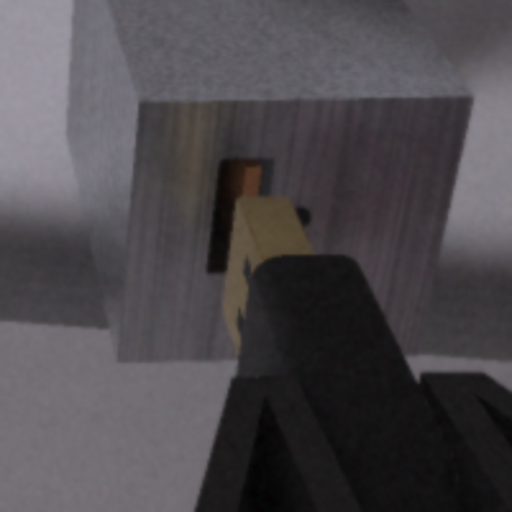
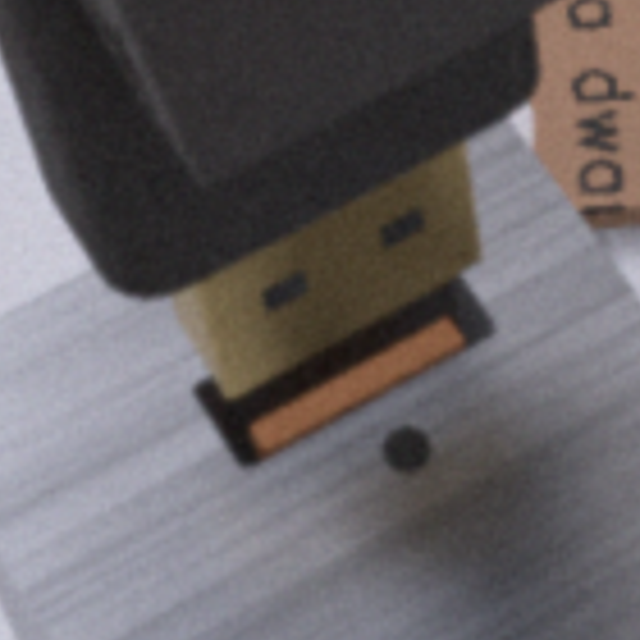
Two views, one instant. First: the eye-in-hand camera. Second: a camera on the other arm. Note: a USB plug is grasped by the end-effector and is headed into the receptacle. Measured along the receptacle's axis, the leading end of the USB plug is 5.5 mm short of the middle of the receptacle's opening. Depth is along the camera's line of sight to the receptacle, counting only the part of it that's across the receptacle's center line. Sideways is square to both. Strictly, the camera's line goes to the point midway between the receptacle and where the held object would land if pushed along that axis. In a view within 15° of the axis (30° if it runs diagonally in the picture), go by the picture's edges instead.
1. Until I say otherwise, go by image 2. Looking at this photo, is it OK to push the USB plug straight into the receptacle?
Yes. It's lined up and straight, so push it straight in.

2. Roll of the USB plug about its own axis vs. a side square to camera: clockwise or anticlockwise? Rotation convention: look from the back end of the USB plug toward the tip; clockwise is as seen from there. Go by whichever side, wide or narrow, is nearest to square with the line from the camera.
Anticlockwise

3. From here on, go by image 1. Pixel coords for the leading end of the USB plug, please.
(254, 254)

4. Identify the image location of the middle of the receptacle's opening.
(239, 217)

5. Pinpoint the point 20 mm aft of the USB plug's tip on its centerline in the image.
(319, 420)

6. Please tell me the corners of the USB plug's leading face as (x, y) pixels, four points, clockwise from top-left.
(236, 195), (290, 194), (272, 309), (221, 310)

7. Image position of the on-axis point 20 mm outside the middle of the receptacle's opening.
(299, 370)

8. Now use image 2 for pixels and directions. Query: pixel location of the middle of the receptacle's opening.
(344, 358)

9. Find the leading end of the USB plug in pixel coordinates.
(332, 291)

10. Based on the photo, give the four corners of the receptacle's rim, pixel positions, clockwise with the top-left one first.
(187, 386), (442, 247), (501, 331), (243, 473)

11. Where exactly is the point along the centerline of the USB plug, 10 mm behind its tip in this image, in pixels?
(302, 159)

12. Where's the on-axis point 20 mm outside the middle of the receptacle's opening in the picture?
(284, 95)

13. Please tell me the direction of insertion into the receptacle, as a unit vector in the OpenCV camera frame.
[0.04, 0.50, 0.86]

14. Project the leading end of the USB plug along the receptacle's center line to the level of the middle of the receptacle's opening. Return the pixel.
(347, 357)

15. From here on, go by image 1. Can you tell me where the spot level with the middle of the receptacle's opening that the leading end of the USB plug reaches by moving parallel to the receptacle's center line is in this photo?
(240, 216)
